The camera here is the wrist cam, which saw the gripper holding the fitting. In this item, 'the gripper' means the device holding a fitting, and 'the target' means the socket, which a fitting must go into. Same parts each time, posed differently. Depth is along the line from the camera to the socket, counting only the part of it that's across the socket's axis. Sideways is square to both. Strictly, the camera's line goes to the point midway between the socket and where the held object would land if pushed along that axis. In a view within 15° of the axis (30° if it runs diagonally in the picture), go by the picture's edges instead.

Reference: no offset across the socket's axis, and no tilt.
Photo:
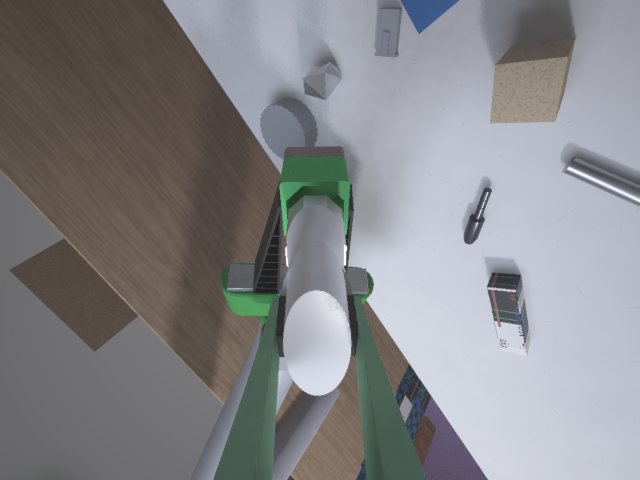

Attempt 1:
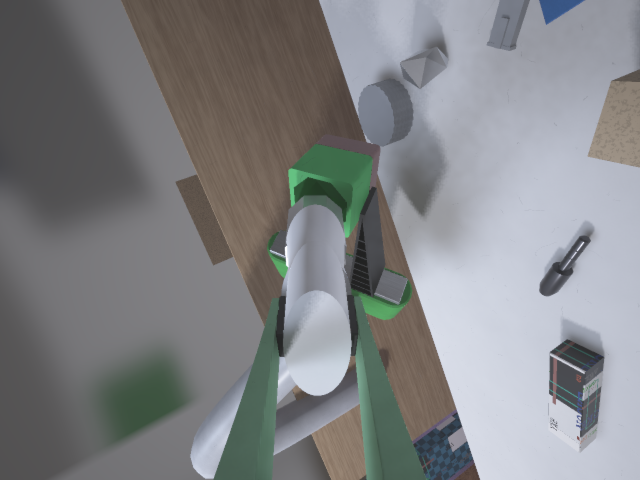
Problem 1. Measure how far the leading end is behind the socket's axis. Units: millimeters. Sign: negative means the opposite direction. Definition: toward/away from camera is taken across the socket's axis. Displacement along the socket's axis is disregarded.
2.4
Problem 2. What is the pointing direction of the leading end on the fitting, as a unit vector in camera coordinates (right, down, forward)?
[0.00, -0.64, 0.77]
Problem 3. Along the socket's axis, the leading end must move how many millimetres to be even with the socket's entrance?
5.8 mm

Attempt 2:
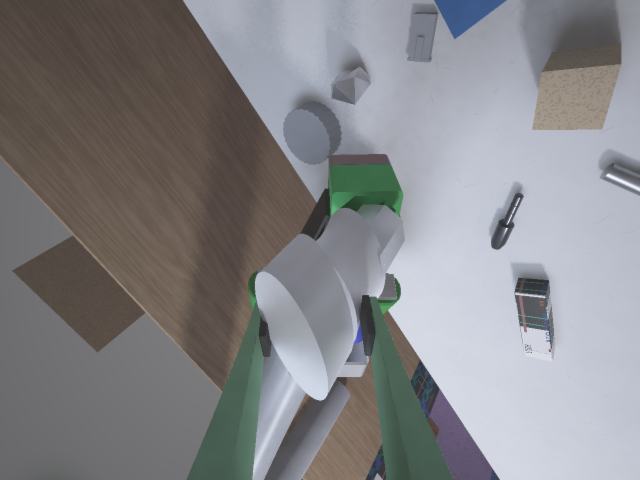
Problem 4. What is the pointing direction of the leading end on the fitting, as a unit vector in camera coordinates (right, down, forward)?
[0.51, -0.54, 0.67]
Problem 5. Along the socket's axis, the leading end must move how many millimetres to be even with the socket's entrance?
7.4 mm
